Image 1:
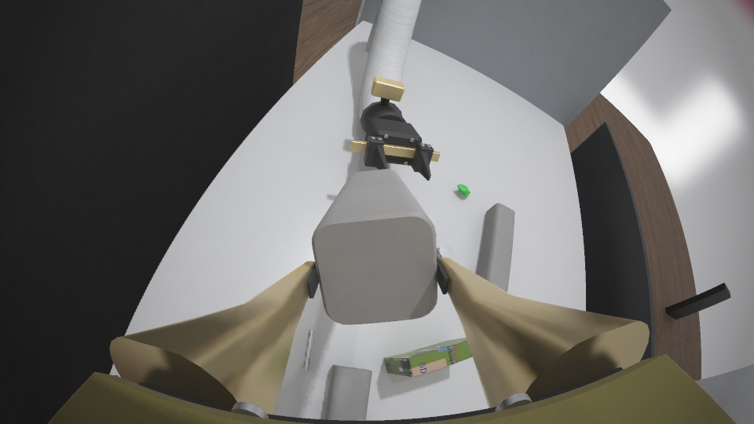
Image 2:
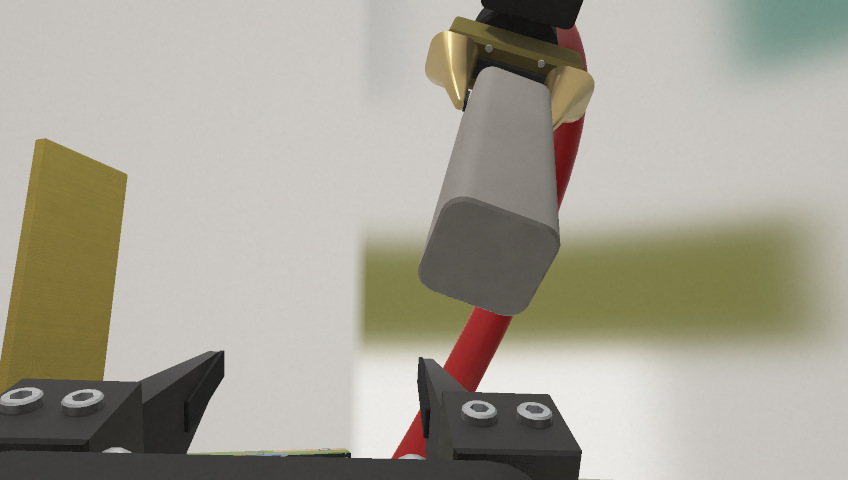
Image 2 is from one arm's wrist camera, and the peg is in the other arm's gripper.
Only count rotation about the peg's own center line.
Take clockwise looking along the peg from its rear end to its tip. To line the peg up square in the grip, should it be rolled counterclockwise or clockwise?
clockwise

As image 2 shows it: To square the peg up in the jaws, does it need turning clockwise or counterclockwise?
counterclockwise
